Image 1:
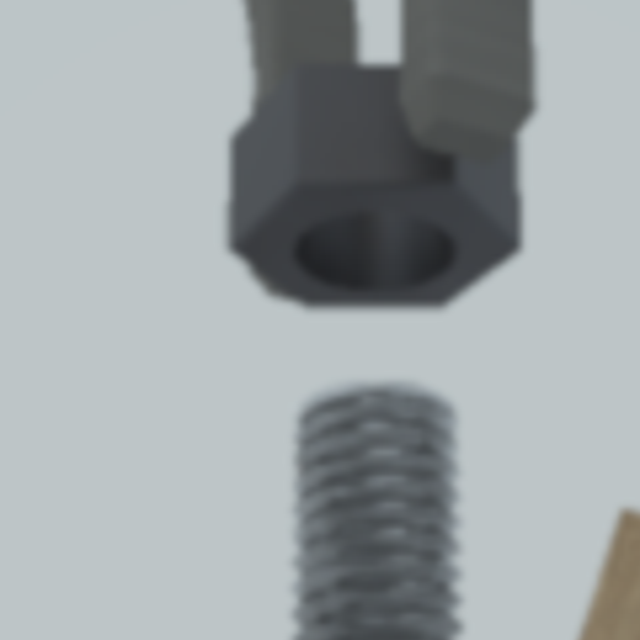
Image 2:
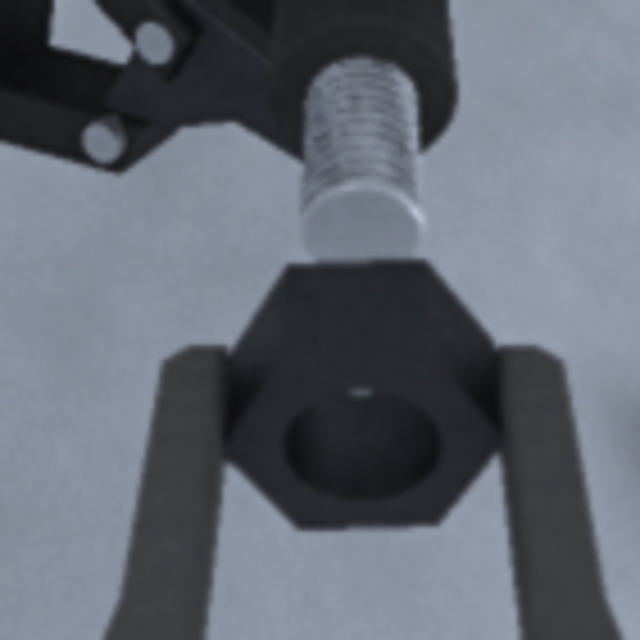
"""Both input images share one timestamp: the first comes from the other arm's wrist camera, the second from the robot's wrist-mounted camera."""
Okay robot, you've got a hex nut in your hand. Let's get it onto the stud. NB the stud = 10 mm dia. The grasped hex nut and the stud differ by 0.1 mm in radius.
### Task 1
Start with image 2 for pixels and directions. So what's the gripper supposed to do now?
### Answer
It's lined up and straight, so slide it straight on.
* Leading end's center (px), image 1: (375, 253)
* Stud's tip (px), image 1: (376, 410)
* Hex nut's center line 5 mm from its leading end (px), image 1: (374, 184)
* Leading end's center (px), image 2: (362, 343)
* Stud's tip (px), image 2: (361, 233)
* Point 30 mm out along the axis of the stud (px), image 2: (361, 612)
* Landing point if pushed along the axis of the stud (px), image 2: (362, 233)
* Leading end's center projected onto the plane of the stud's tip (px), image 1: (375, 411)
